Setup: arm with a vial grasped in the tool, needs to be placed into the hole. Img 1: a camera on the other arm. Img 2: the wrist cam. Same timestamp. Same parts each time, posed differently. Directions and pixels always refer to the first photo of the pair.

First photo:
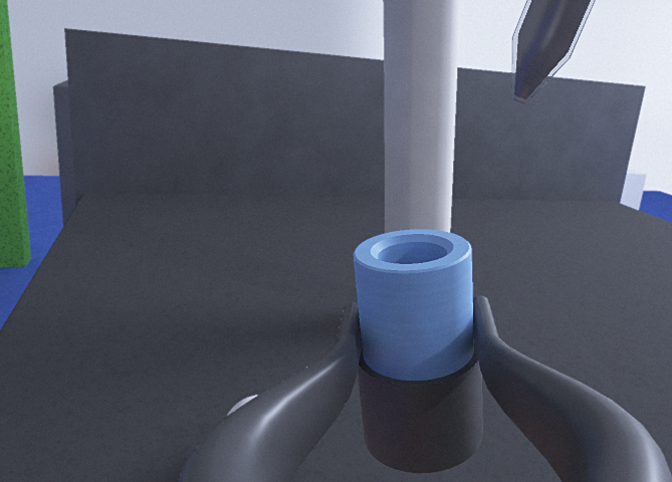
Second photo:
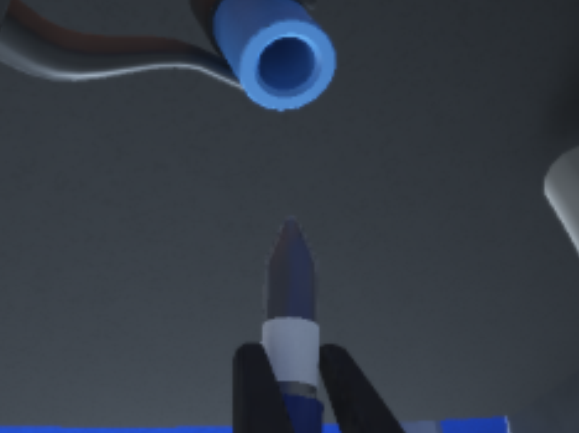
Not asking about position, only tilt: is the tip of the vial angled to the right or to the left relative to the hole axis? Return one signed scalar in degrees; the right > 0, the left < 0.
-23

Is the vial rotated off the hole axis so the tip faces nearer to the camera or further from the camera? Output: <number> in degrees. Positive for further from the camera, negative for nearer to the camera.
0

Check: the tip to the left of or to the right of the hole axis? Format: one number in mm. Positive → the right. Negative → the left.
20.6

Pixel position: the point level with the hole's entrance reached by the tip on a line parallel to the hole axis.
(518, 232)

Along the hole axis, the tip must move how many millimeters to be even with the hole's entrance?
25.6 mm

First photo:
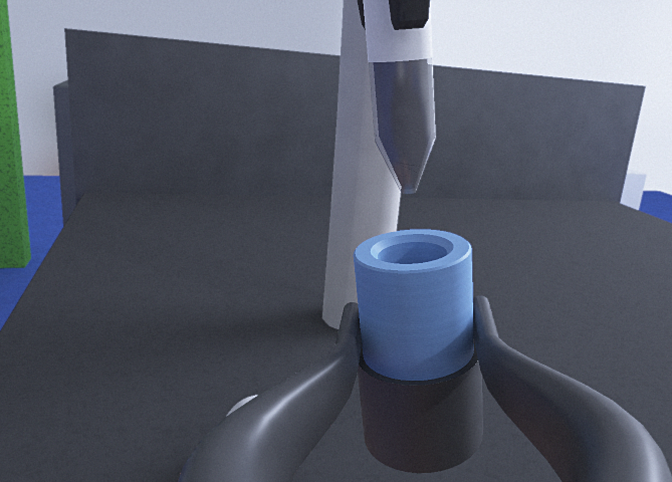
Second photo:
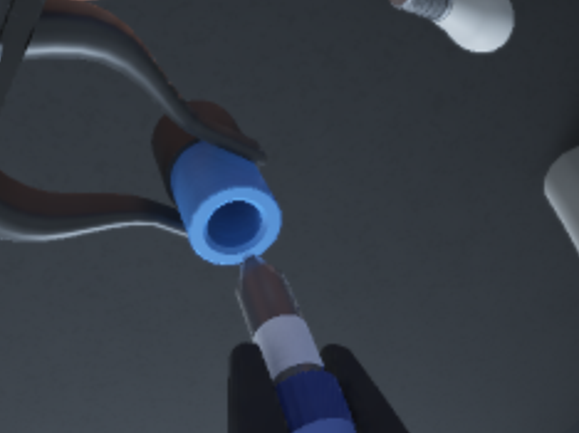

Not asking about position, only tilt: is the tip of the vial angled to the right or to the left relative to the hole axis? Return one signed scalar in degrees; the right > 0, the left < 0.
0

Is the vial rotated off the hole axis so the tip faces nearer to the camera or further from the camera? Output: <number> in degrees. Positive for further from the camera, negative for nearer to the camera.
0

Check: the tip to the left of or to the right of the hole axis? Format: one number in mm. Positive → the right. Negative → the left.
0.0

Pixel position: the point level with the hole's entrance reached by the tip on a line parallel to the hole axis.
(411, 248)

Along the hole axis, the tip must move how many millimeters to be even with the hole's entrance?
11.1 mm

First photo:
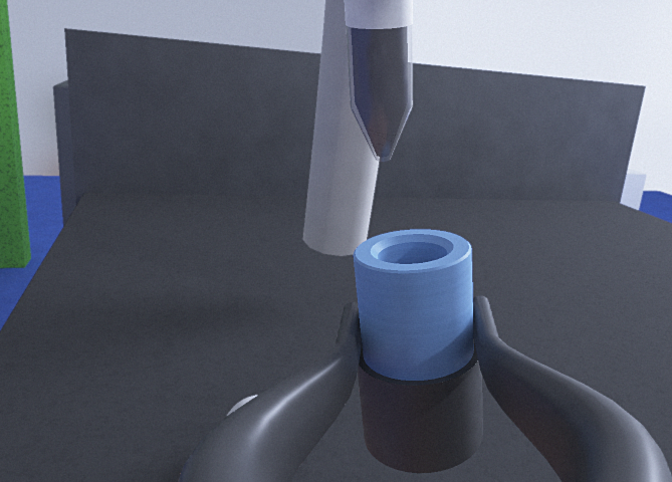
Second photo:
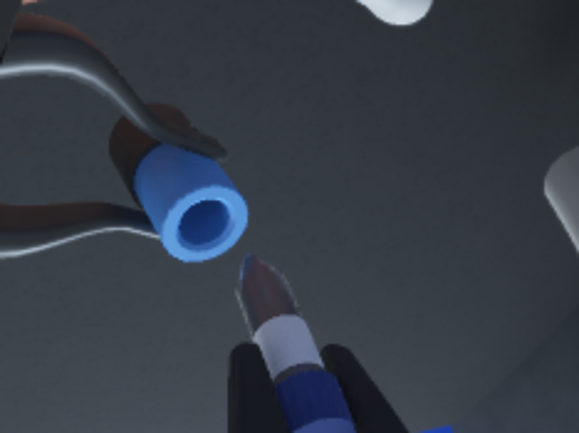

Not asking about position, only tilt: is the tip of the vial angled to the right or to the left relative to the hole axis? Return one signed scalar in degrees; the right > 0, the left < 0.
-3

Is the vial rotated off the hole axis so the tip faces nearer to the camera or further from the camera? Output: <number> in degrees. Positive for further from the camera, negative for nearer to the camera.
8

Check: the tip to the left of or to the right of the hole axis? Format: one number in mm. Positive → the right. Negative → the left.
-4.3

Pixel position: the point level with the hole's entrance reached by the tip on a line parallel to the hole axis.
(389, 247)

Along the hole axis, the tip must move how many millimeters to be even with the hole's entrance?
17.4 mm

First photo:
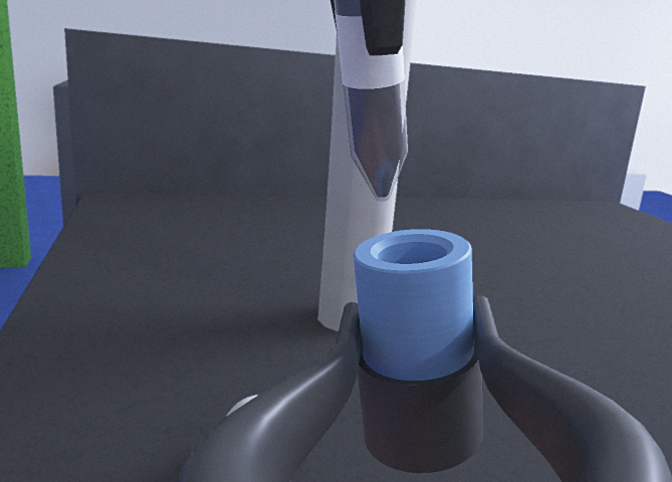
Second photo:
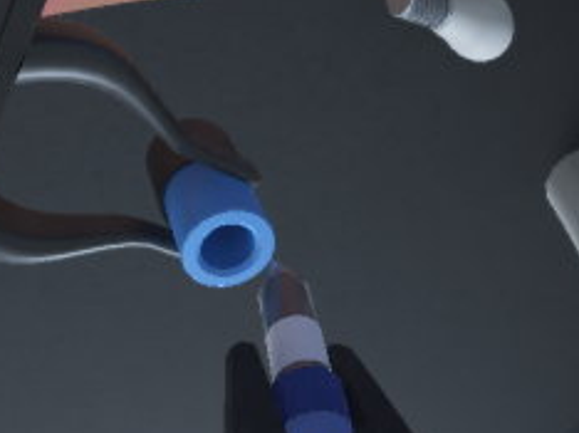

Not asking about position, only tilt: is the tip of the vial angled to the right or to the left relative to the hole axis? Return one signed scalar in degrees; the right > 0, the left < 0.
0

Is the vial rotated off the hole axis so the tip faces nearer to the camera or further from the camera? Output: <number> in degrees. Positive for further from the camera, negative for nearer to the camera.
10

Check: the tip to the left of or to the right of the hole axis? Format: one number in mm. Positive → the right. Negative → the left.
-5.0

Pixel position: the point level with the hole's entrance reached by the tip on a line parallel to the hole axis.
(385, 236)

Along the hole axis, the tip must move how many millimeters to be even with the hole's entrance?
8.1 mm

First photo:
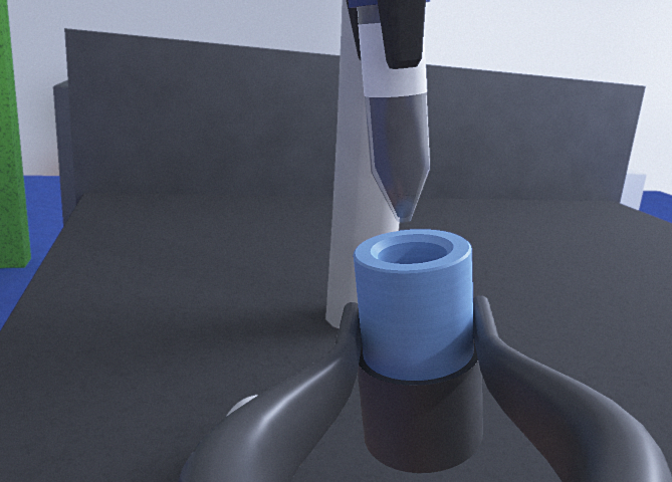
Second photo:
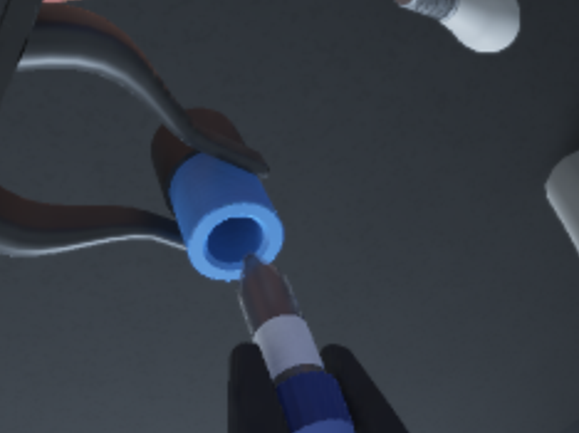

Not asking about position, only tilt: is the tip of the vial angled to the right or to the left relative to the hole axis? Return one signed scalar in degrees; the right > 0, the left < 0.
0

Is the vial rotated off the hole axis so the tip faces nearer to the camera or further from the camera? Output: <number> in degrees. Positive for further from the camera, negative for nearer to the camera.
0

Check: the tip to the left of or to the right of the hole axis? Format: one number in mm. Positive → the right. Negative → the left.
-1.2

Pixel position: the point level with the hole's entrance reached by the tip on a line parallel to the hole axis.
(405, 246)

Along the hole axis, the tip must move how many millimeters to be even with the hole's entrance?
5.4 mm
